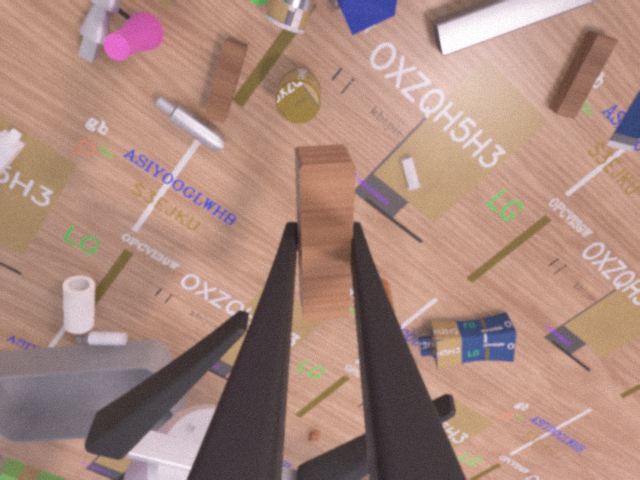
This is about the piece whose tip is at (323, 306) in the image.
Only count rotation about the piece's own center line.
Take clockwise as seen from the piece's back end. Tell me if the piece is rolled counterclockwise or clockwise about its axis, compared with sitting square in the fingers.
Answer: counterclockwise

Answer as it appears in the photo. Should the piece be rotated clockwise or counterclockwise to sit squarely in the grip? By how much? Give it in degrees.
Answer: clockwise, 8°

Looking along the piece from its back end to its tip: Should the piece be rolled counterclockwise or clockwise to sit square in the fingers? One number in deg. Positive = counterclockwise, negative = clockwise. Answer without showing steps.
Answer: -8

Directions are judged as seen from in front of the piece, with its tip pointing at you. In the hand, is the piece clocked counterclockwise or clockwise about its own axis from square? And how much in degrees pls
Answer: clockwise, 8°
